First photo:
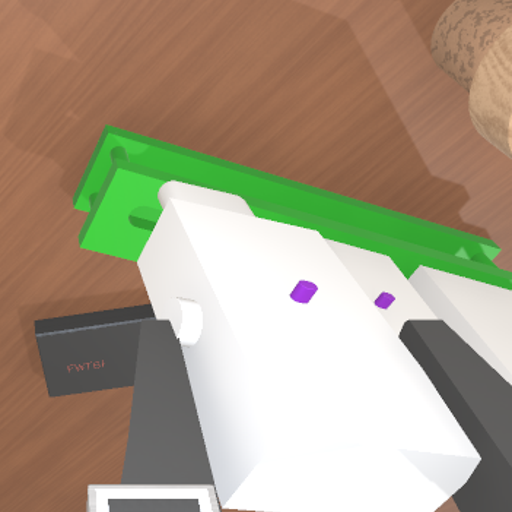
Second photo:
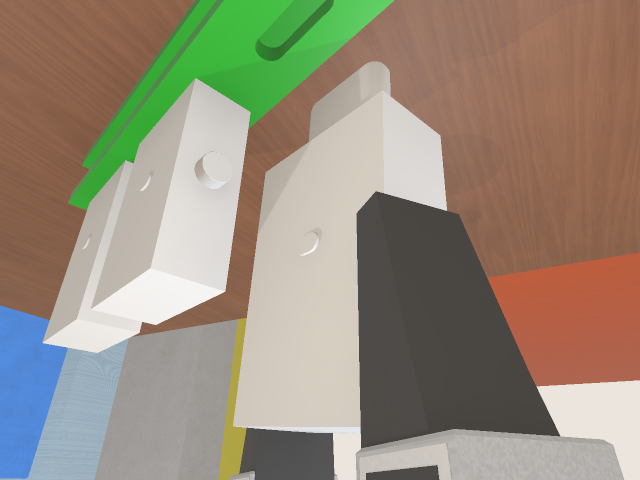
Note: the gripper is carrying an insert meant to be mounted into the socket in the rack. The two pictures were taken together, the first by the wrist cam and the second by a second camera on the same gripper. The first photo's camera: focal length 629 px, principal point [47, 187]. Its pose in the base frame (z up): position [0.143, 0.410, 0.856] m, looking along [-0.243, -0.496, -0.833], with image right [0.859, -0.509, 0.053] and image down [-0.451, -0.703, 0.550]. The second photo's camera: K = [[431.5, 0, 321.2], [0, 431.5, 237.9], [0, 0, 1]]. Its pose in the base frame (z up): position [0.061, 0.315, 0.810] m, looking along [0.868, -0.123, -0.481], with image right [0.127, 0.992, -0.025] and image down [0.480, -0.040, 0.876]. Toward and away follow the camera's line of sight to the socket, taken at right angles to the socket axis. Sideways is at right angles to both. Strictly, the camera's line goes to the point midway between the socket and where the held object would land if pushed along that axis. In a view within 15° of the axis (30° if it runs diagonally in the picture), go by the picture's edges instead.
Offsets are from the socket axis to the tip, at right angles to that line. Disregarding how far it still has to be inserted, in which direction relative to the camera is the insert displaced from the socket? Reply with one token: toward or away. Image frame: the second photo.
away
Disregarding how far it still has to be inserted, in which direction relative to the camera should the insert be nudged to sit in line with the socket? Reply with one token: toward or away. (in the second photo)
toward
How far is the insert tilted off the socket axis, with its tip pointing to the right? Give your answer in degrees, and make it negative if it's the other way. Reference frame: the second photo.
1.4
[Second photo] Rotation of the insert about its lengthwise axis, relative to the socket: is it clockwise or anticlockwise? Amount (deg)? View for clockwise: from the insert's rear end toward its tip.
1.3 degrees anticlockwise
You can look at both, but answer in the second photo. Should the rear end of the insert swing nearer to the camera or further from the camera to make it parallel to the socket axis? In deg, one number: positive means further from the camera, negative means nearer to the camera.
-2.9
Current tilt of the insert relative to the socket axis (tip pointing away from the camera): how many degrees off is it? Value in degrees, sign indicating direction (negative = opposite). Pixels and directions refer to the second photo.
-2.9
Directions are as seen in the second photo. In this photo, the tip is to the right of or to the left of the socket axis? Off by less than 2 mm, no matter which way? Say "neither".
right
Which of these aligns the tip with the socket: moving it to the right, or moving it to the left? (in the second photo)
left
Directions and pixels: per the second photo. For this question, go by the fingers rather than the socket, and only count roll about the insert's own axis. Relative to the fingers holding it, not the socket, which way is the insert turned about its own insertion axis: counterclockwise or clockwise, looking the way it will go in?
Clockwise
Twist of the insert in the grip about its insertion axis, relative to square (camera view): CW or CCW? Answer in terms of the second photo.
CW
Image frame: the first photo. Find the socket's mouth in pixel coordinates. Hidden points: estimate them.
[170, 224]
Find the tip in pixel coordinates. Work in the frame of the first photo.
[201, 198]
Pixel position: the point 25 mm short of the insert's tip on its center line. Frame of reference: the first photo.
[236, 263]
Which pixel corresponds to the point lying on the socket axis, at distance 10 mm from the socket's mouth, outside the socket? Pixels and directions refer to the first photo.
[178, 247]
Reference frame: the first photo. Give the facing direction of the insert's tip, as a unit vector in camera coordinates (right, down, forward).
[-0.11, -0.55, 0.83]
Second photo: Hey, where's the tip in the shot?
[348, 91]
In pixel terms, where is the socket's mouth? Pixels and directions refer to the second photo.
[292, 25]
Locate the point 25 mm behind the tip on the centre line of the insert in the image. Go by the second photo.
[345, 176]
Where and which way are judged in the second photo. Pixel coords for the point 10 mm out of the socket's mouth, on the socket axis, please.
[289, 53]
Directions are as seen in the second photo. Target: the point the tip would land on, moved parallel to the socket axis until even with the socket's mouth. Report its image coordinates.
[347, 60]
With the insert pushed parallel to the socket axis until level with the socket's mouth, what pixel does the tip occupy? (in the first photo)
[190, 174]
